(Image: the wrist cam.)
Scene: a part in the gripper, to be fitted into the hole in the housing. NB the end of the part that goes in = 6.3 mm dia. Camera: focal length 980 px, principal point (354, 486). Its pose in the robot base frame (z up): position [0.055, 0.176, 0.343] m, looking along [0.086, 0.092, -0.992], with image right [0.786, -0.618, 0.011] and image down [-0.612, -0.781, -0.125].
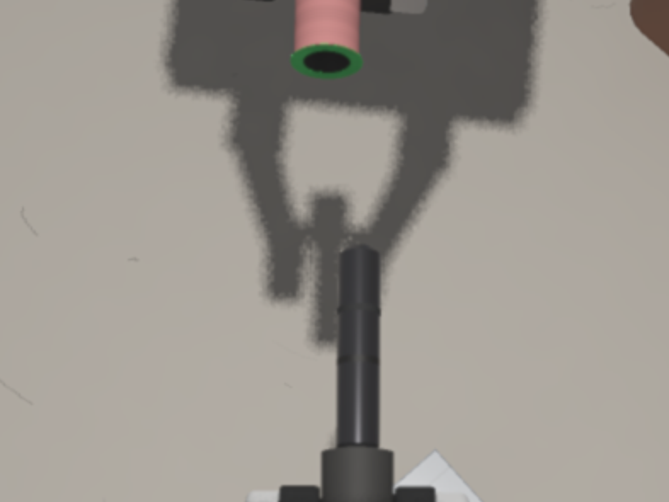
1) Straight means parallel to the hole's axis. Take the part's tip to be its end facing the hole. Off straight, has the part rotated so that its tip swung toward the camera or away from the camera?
Away from the camera

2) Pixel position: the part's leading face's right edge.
(374, 249)

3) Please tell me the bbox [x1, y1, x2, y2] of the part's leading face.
[344, 244, 374, 254]

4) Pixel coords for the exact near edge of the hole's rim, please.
(326, 50)

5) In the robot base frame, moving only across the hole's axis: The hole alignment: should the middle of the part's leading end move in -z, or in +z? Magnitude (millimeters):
+z, 2 mm

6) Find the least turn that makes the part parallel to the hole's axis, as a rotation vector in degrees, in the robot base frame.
[3, -2, 0]

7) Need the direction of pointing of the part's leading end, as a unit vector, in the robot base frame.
[0.62, 0.78, 0.01]

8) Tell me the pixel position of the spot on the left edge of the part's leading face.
(344, 249)

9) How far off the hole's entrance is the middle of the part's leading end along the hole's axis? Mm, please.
27 mm

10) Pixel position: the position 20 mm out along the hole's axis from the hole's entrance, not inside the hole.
(324, 196)

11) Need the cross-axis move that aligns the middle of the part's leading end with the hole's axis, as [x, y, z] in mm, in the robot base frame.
[-4.1, 3.1, 1.7]

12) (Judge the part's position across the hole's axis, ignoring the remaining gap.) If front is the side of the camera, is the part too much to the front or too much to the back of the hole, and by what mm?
Too much to the back, 2 mm.

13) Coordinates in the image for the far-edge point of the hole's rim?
(326, 73)

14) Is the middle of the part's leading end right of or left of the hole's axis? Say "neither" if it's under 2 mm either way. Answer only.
right

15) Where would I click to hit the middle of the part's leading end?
(359, 249)

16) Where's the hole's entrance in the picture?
(326, 61)

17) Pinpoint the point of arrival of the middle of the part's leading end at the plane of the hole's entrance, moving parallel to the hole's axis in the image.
(361, 68)

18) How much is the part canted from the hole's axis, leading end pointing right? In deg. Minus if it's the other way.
0
